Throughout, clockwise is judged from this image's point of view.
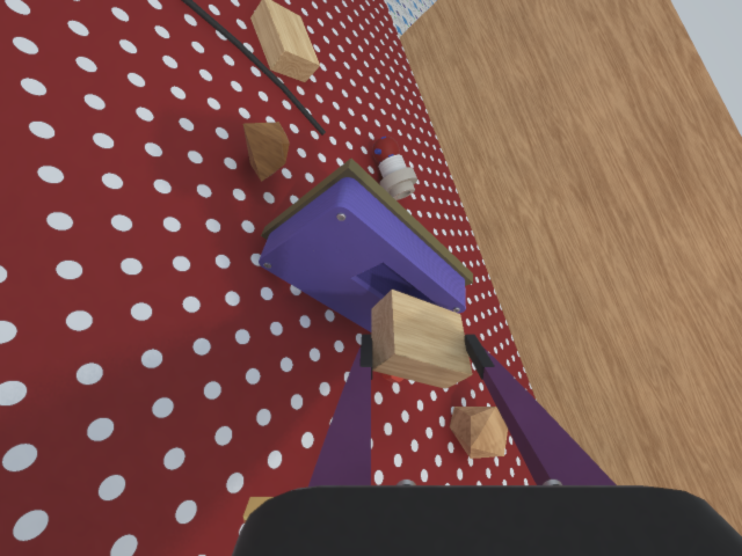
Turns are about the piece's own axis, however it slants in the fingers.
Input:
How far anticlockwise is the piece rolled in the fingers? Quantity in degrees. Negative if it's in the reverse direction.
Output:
-30
